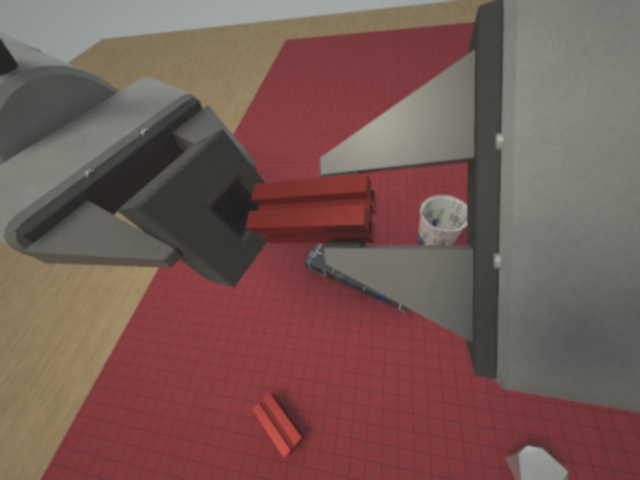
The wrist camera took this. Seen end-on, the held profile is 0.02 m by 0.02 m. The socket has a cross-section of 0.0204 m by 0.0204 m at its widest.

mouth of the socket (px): (241,208)
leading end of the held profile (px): (263,215)
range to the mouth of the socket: 13.7 cm
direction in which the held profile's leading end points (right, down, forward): [-0.93, 0.01, 0.38]
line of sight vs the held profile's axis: 56°
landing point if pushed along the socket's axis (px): (243,216)
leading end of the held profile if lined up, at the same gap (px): (261,206)
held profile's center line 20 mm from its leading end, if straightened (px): (292,213)

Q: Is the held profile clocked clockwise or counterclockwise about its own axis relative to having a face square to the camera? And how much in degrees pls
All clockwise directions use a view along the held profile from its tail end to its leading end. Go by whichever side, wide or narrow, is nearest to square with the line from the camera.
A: 25° clockwise

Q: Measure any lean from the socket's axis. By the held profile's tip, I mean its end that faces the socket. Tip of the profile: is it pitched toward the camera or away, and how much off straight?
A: Toward, 21°

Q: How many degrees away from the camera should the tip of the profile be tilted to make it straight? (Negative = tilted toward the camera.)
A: 21°

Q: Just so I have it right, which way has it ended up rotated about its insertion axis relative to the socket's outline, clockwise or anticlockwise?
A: Anticlockwise

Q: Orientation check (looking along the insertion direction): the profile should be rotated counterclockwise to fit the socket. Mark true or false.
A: False

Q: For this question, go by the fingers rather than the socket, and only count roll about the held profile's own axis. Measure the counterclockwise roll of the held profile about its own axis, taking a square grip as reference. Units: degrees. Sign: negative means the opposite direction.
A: -26
